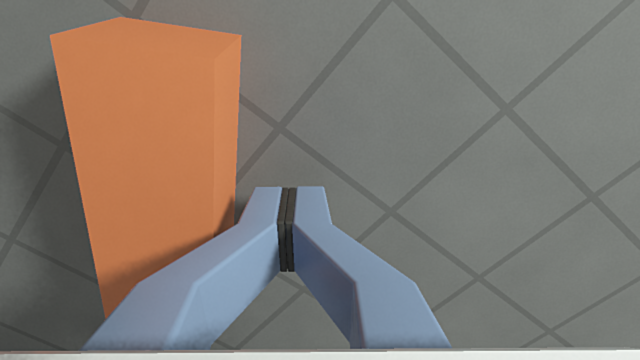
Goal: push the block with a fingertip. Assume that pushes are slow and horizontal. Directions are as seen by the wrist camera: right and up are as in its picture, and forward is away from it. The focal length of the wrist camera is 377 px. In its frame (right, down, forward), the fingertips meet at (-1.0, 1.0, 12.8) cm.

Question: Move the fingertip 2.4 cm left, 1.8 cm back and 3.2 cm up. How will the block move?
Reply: It slides, and turns counterclockwise by about 20° (seen from above).

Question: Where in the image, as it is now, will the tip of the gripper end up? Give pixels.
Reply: (204, 105)

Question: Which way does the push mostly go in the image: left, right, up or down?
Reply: up

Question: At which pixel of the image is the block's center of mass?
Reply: (170, 190)

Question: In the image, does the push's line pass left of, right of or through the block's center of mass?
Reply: Right of it

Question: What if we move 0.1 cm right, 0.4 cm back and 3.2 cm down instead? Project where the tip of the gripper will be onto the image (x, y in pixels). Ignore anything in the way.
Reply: (293, 307)

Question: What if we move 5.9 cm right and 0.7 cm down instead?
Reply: (463, 232)

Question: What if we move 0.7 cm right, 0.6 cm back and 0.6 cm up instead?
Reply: (309, 194)

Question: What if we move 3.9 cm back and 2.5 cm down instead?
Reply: (277, 329)
